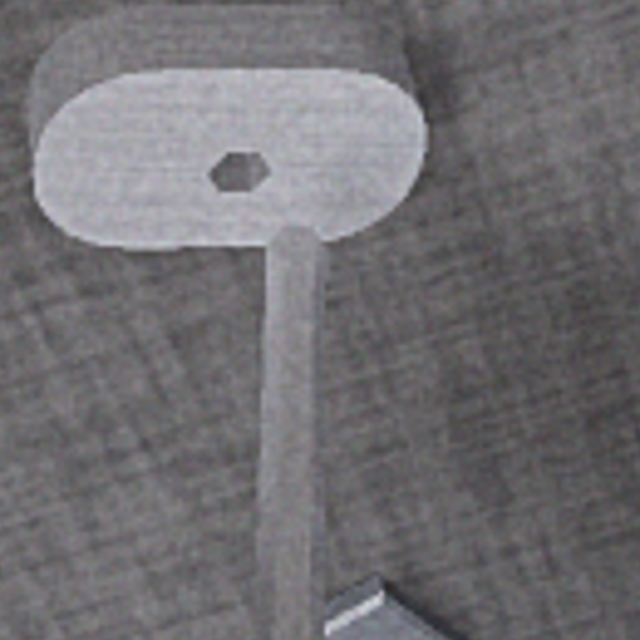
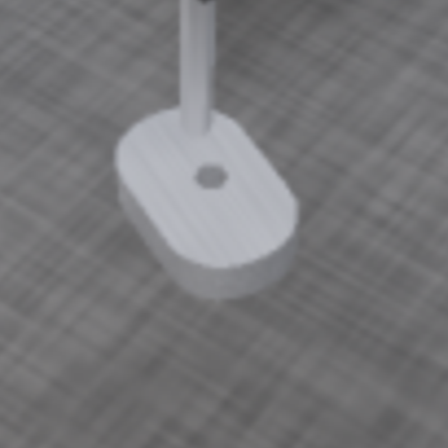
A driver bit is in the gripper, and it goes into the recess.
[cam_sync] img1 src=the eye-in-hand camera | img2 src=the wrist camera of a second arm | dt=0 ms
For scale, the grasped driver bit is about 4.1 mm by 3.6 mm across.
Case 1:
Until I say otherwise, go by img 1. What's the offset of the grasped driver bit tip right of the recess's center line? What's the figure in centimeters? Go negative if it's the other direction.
0.30
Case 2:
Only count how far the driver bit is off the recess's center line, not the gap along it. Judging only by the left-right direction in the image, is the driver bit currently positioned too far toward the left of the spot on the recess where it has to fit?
No
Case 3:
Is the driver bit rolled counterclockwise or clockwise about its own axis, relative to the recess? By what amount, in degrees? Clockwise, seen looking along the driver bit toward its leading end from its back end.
Hard to tell from this view: somewhere between 3° clockwise and 26° counterclockwise. A closer look or another angle would help.
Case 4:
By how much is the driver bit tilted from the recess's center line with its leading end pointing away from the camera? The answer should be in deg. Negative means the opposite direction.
7
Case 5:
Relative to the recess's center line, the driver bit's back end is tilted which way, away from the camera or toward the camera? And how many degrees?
Toward, 7°
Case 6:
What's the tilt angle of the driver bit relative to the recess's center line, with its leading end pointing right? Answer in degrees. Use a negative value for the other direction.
9
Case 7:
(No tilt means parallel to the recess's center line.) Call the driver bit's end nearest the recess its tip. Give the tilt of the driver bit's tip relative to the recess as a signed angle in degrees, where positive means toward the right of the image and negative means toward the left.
+9°
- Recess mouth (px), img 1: (239, 173)
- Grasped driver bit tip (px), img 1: (296, 243)
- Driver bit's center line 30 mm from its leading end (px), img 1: (289, 598)
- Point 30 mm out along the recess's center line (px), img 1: (307, 530)
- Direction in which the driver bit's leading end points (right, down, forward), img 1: [0.00, -0.51, 0.86]
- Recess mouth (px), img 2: (211, 176)
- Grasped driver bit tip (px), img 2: (196, 126)
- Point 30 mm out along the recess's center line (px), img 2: (207, 9)
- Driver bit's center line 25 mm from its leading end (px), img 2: (198, 14)
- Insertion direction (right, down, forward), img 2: [-0.03, 0.70, 0.72]
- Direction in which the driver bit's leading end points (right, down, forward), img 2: [-0.06, 0.55, 0.84]
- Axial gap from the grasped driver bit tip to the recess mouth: 0.70 cm
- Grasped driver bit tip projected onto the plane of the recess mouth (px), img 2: (197, 163)
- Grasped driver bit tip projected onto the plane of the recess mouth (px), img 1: (281, 168)
